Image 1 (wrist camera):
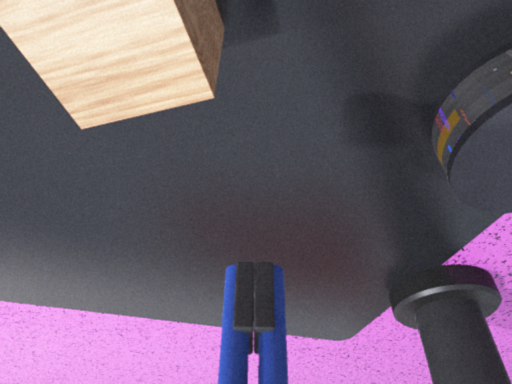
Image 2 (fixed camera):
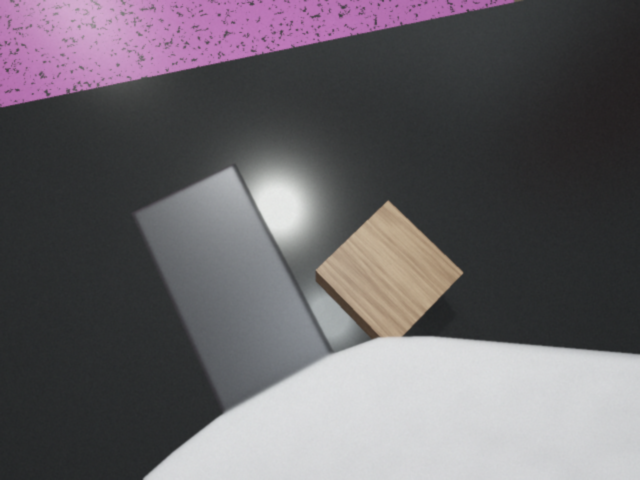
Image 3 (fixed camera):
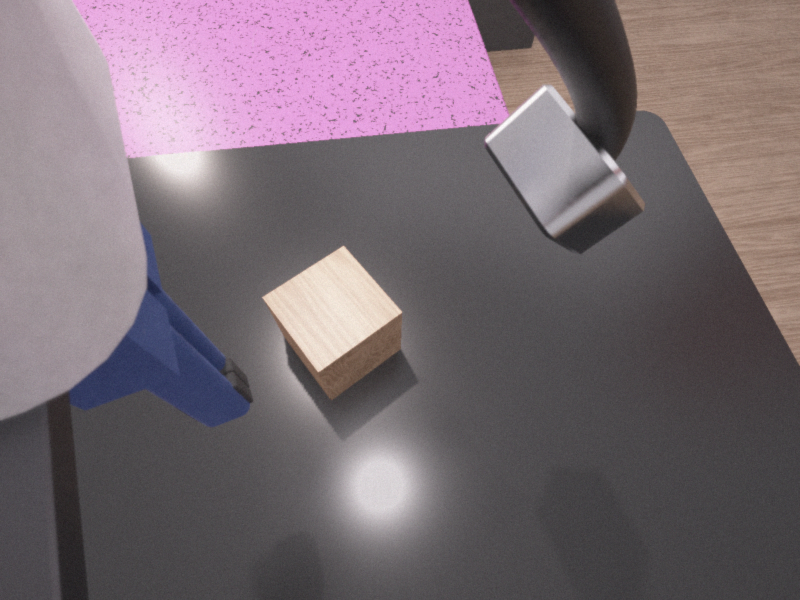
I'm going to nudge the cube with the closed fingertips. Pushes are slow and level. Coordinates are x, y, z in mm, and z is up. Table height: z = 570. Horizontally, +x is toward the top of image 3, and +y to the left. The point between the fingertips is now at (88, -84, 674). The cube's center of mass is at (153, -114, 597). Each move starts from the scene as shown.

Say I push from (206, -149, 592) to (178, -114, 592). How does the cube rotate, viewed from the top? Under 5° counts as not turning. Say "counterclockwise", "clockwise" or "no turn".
counterclockwise

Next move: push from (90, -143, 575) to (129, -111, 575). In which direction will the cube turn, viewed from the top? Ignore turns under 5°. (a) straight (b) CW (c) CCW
b

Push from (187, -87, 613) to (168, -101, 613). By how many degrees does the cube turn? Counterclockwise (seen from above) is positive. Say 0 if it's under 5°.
0

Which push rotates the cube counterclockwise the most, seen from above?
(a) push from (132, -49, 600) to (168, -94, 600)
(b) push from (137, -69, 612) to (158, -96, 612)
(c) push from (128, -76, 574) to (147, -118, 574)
(c)

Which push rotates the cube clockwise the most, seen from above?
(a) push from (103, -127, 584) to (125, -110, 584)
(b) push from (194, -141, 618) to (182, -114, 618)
(a)
